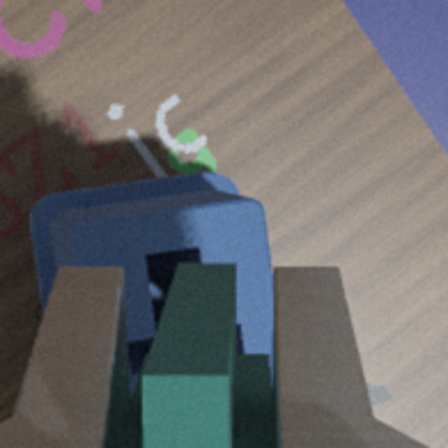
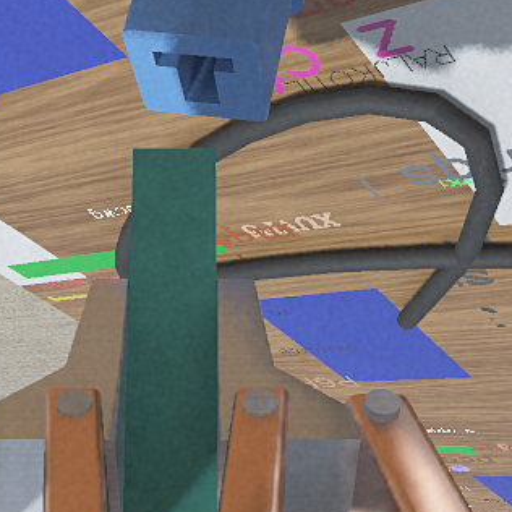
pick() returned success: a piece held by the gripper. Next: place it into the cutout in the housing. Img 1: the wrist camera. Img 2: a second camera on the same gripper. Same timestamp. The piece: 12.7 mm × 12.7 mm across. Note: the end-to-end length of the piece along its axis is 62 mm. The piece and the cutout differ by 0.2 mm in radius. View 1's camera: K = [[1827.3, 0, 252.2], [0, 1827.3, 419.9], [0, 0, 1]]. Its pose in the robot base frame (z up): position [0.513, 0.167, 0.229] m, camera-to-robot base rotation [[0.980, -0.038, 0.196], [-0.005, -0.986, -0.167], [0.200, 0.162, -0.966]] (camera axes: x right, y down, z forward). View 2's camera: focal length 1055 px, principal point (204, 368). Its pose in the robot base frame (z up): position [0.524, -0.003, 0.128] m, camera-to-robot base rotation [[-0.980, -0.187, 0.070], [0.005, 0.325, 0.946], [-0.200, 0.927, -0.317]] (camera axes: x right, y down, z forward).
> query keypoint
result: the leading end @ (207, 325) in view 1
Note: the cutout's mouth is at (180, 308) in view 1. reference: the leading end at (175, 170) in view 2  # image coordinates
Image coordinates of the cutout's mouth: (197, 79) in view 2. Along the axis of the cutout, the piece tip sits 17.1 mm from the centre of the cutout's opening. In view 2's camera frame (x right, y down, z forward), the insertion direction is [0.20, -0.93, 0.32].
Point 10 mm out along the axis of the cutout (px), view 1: (195, 318)
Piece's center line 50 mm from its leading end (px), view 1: (191, 429)
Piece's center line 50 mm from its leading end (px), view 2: (172, 475)
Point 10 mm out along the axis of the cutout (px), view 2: (184, 131)
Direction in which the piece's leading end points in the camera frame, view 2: [0.00, -0.93, 0.36]
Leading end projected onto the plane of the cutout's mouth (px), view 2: (197, 79)
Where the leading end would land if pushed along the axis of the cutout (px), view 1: (180, 307)

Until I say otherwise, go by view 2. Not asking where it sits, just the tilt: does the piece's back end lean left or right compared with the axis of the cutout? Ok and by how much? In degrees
Right, 11.0 degrees

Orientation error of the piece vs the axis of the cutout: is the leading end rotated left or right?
Left

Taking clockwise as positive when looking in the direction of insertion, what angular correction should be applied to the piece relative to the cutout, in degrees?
-7.5°

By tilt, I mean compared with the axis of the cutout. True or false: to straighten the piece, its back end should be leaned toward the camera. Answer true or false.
false

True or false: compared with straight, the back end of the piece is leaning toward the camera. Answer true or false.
true

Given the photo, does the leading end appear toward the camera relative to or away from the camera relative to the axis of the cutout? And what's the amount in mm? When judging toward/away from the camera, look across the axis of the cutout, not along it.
0 mm

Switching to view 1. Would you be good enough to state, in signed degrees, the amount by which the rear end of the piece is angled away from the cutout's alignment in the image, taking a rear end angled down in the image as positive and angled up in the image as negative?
+2.4°

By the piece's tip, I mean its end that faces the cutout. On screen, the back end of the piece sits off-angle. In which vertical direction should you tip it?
Up
